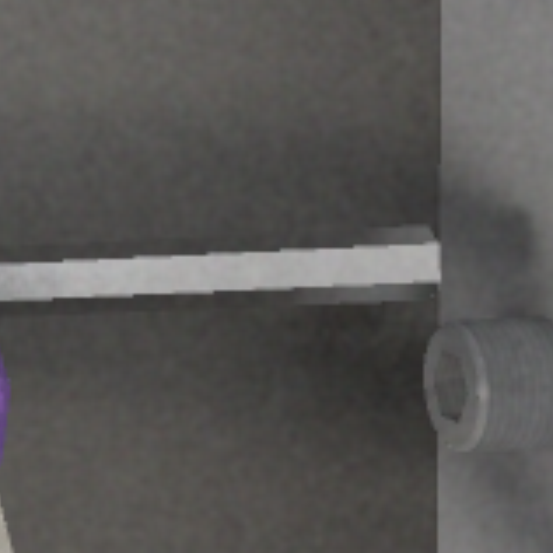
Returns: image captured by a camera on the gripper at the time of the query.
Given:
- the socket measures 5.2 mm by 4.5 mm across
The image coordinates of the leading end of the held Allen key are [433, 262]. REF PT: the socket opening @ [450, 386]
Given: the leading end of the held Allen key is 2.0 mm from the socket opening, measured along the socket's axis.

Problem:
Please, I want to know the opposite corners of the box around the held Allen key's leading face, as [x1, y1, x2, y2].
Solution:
[422, 227, 445, 297]
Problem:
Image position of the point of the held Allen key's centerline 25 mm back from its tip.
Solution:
[34, 280]
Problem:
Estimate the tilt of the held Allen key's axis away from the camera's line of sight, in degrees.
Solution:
73°
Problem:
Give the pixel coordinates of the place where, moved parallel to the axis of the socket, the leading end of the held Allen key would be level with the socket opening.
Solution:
[466, 260]
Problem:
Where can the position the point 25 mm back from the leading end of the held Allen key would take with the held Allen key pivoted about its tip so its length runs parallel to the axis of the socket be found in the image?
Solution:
[40, 281]
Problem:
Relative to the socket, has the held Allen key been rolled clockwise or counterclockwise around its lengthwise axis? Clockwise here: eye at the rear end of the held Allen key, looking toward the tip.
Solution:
clockwise
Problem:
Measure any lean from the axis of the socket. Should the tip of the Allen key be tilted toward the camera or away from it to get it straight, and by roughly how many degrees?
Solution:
Away from the camera, 6°
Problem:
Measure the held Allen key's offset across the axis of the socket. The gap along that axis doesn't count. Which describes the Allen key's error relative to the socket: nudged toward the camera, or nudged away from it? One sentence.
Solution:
It's nudged toward the camera.
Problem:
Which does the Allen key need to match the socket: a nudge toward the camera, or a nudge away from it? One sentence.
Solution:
It needs a nudge away from the camera.
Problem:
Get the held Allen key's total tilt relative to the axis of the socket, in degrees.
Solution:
6°
